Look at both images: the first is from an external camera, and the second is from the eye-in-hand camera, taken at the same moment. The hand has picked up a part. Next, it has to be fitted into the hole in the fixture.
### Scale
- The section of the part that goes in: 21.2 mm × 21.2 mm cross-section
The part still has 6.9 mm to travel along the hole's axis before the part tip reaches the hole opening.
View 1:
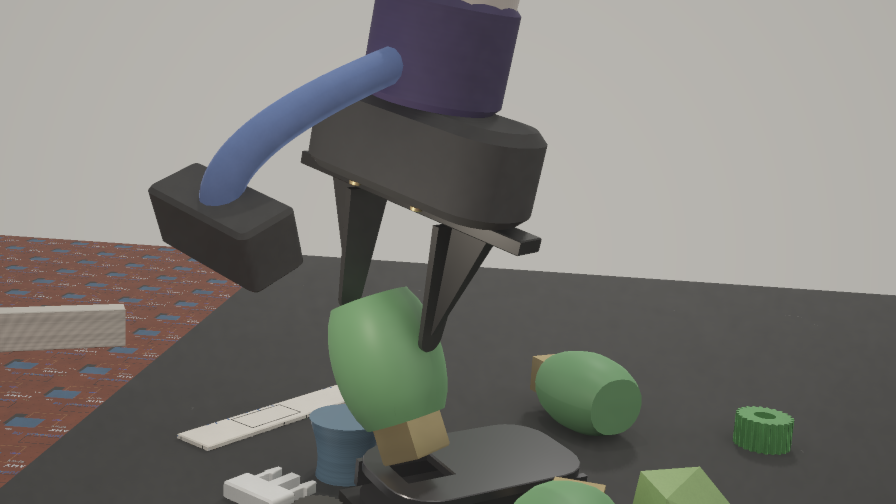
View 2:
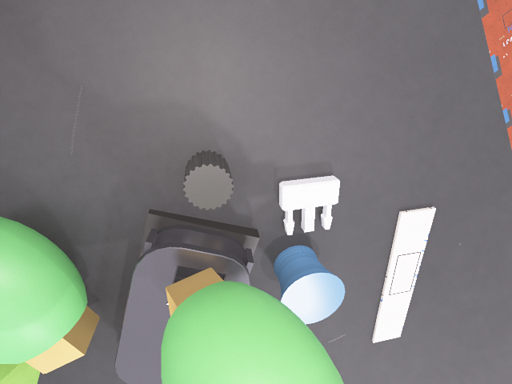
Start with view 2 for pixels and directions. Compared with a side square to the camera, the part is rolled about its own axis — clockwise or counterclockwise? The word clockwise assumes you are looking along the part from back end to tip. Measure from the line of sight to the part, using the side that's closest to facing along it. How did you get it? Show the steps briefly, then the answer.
Across its tip, its midline runs from (169, 305) to (210, 284)
Square to the camera, that would run from (171, 310) to (209, 279)
So it's rolled about 20° clockwise
Answer: Clockwise
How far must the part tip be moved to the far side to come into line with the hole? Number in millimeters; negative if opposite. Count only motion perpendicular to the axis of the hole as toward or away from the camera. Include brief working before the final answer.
View 2: tip at (191, 294), hole at (196, 289)
View 1: tip at (417, 455), hole at (418, 466)
Let g be the gap along the axis, d the offset away from view 2's camera, and s the offset to the right in view 2
s ≈ -2.3 mm
In view 2 it looks 2.2 mm out along the axis: 0.68 g + 0.73 d + 0.01 s = 2.2
In view 1 it looks -1.1 mm across the axis (right is positive): 0.76 d - 0.65 s = -1.1
Solving: g = 6.9 mm, d = -3.4 mm
Answer: +3.4
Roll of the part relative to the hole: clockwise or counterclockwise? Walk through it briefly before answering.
Across its tip, its midline runs from (169, 305) to (210, 284)
Matched to the hole, that would run from (169, 298) to (210, 290)
So it's rolled about 19° counterclockwise
Answer: Counterclockwise
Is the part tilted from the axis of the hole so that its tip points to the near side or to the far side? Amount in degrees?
Far side, 7 deg
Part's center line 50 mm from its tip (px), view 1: (382, 344)
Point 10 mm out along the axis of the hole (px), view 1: (420, 445)
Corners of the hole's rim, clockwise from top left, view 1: (383, 459), (427, 451), (454, 473), (409, 482)
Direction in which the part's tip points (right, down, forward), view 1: [0.30, 0.95, -0.10]
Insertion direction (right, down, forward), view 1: [-0.10, 0.97, 0.23]
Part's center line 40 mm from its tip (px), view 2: (240, 364)
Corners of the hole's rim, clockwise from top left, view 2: (178, 266), (225, 275), (213, 310), (168, 303)
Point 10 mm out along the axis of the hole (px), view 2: (194, 305)
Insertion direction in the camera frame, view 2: [-0.12, -0.39, 0.91]
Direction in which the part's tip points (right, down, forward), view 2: [-0.61, -0.31, 0.73]
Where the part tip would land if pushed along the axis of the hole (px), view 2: (192, 283)
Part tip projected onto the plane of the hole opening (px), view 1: (415, 470)
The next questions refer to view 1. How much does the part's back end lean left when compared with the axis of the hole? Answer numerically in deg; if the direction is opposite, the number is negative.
+24
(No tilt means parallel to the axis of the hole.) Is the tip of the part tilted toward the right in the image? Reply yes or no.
yes
